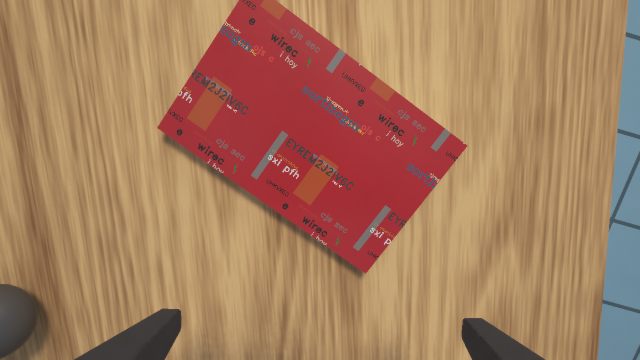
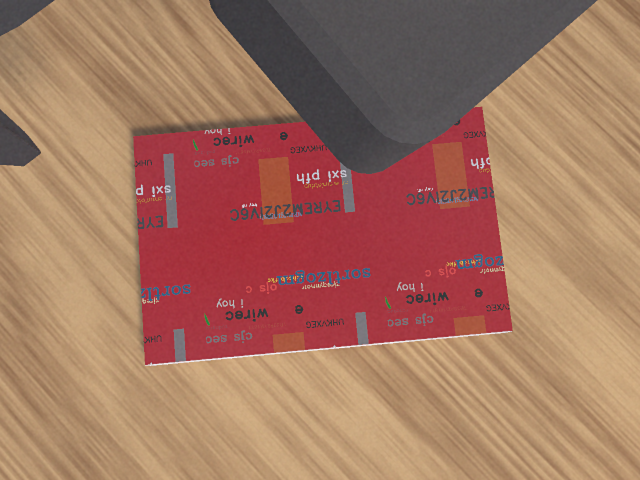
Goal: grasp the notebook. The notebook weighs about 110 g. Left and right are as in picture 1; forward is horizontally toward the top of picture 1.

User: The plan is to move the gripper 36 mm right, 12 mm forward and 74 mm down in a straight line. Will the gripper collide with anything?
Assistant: No.
